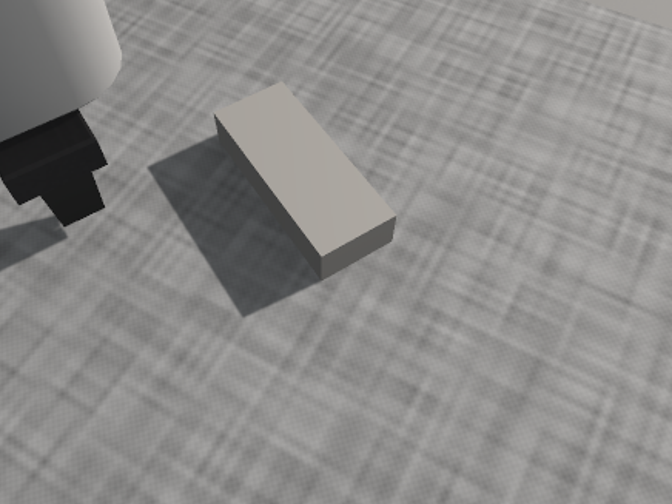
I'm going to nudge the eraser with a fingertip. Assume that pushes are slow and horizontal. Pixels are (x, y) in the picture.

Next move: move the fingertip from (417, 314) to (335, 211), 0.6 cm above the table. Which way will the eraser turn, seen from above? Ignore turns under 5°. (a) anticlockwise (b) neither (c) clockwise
b
